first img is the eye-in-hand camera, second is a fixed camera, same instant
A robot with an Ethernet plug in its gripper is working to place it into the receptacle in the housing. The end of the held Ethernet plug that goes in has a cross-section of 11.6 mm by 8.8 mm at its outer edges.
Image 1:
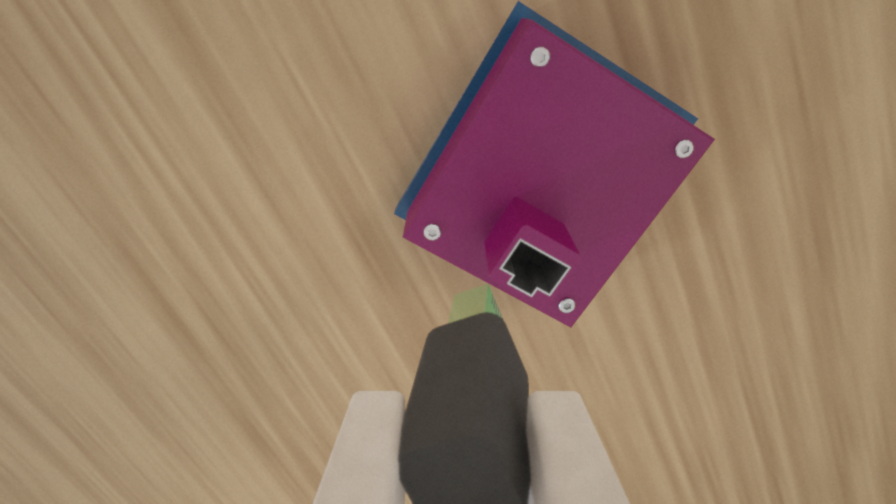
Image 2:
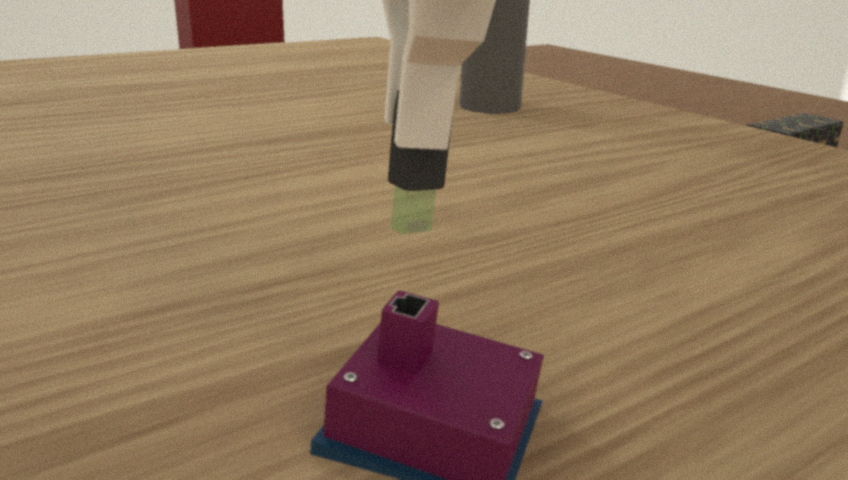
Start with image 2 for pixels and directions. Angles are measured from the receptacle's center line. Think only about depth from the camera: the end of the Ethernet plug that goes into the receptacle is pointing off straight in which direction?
Toward the camera
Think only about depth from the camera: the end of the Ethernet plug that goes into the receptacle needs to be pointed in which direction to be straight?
Away from the camera
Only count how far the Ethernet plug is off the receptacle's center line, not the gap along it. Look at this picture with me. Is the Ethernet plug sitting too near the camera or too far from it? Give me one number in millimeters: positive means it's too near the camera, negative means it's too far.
-12 mm
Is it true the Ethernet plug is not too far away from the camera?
No
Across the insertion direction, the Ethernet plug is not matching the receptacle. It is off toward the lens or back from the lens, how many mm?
Back from the lens, 12 mm.
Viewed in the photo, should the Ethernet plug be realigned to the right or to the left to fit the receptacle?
Right
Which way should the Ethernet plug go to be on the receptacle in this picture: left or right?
right
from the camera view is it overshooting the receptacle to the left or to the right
to the left
